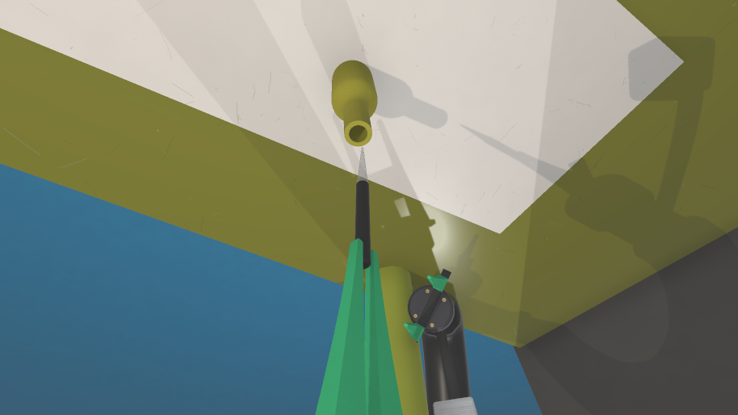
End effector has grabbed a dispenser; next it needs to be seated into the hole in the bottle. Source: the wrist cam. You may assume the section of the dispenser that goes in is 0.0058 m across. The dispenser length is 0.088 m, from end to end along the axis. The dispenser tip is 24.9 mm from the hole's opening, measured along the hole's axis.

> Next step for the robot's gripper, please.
Swing the dispenser's tail end 4° right and 3° to the near side, pivoting on its tip. Shift the dispenser 3.4 mm to the far side. Then guide it straight in.
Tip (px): x=362, y=147
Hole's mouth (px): x=358, y=133
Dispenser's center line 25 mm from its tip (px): x=362, y=172
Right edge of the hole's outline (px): x=367, y=132
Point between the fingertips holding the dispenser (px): x=364, y=246
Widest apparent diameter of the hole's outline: 19 px
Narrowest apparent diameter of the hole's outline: 17 px
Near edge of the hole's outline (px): x=357, y=125
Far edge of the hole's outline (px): x=359, y=142
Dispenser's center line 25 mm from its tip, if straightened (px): x=365, y=170
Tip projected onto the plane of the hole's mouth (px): x=360, y=129
